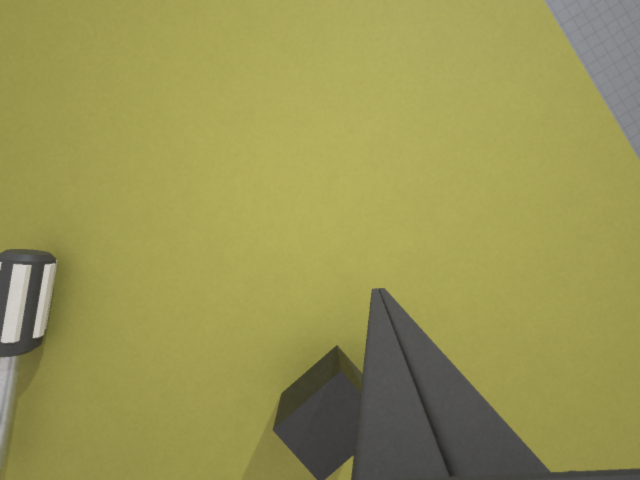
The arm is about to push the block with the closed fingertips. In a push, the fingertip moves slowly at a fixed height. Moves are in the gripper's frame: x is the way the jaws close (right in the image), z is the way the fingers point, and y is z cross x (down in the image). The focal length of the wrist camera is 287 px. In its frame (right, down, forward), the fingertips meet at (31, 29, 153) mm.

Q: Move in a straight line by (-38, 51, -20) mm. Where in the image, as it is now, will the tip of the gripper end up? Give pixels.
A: (311, 398)

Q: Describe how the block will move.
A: It slides, and turns counterclockwise by about 30° (seen from above).

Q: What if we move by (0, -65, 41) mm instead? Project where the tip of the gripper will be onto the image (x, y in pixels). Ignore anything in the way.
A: (367, 159)
